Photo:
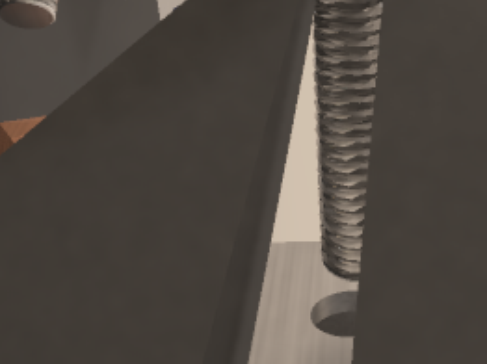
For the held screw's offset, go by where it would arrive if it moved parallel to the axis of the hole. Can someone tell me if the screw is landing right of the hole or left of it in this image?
It's landing right of it.
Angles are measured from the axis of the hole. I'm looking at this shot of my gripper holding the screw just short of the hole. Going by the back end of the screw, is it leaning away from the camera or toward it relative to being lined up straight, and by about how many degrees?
Toward the camera, 11°
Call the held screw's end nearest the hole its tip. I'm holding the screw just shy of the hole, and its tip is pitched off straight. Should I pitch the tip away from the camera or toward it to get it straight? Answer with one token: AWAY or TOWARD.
TOWARD
